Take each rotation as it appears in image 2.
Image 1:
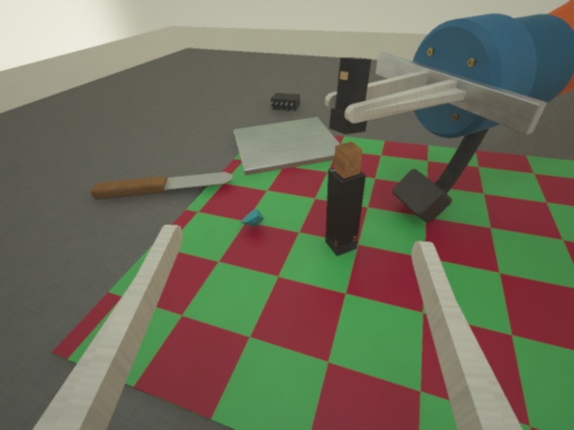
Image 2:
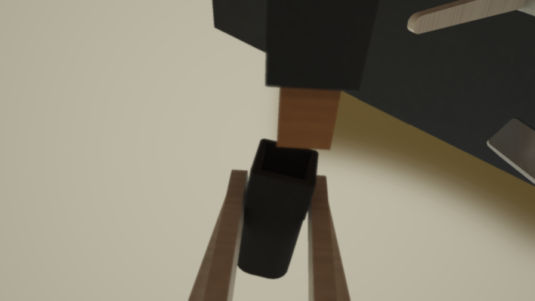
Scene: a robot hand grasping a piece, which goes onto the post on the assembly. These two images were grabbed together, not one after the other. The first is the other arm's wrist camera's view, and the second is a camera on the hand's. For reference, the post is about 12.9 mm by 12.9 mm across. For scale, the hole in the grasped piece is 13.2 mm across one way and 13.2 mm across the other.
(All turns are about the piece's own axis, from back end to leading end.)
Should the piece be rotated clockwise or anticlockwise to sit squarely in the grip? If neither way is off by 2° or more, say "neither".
anticlockwise
